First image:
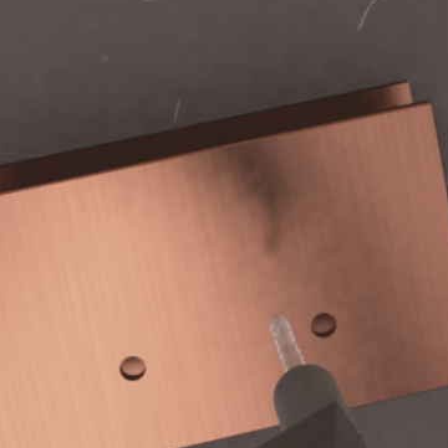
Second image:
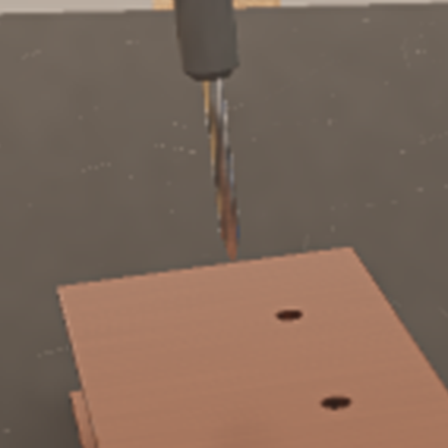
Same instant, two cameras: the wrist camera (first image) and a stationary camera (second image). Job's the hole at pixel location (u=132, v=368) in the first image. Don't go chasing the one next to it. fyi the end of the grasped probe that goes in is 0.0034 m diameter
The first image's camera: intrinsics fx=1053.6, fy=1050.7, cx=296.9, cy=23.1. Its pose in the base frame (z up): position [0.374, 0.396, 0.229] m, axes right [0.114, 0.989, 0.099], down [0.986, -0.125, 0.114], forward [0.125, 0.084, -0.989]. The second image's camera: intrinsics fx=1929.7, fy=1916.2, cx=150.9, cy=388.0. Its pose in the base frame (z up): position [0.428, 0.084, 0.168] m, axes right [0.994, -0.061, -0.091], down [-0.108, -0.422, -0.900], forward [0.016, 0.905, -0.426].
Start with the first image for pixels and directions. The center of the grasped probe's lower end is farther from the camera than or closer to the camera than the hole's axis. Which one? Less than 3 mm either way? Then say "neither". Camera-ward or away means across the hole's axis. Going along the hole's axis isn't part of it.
Closer

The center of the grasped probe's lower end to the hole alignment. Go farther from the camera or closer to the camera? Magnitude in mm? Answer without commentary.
Farther, 16.2 mm

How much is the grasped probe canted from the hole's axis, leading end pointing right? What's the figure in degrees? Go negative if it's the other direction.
-3

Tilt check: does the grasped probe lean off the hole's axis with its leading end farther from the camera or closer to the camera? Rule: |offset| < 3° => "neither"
neither

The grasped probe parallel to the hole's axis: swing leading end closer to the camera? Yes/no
Yes
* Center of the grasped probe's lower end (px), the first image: (275, 314)
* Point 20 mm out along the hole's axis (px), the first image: (126, 417)
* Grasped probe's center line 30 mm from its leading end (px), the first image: (300, 381)
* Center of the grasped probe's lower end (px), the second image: (233, 261)
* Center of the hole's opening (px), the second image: (336, 402)
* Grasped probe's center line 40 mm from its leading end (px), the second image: (207, 39)
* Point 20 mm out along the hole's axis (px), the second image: (329, 293)
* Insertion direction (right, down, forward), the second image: [0.09, 0.90, 0.43]
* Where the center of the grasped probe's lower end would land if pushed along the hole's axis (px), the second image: (239, 342)
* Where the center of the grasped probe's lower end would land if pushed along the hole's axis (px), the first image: (268, 284)
